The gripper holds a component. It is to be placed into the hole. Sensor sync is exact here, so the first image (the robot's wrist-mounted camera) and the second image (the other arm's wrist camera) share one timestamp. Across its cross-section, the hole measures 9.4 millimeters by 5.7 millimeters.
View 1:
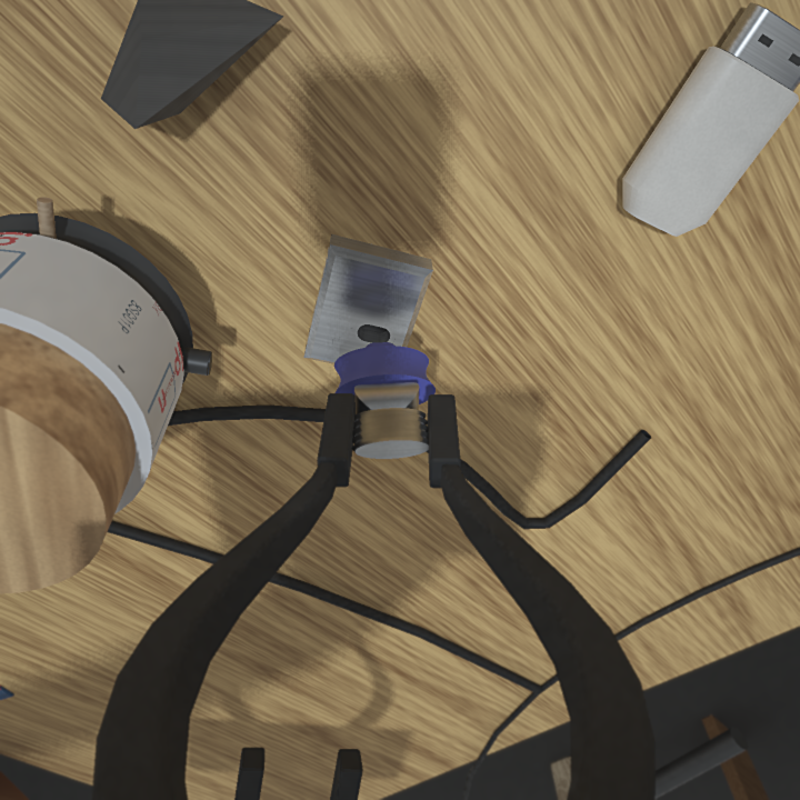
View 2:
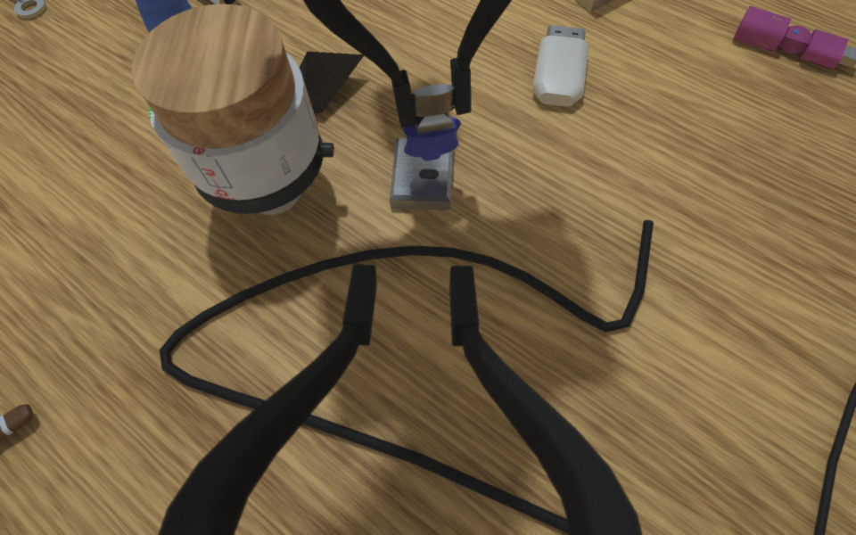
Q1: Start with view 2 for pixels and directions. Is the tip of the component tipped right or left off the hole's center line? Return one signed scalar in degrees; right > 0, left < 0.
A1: -3

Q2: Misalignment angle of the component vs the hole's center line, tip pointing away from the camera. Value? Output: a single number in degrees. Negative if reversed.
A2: 0

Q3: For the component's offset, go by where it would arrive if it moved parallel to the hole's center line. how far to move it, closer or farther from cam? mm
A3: closer, 1.9 mm

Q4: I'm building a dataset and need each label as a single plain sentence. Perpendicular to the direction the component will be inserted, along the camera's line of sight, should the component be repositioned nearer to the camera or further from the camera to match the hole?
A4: It should be repositioned nearer to the camera.

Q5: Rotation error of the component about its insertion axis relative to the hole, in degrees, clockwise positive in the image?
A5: -16

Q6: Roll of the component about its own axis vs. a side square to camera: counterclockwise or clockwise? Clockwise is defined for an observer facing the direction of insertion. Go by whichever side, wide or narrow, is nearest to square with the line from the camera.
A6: counterclockwise

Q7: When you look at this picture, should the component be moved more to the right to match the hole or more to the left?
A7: left

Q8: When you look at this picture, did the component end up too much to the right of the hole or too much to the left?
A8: right
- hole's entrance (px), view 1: (373, 334)
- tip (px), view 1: (380, 350)
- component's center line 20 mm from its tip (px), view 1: (385, 395)
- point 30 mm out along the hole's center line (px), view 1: (374, 399)
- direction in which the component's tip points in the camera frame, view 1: [-0.10, -0.60, 0.79]
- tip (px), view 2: (431, 155)
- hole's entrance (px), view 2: (428, 174)
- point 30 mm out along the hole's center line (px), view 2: (426, 130)
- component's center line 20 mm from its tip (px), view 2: (432, 125)
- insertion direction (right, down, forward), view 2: [0.03, 0.45, 0.89]
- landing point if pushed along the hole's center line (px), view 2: (431, 170)
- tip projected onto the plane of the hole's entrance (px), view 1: (379, 329)
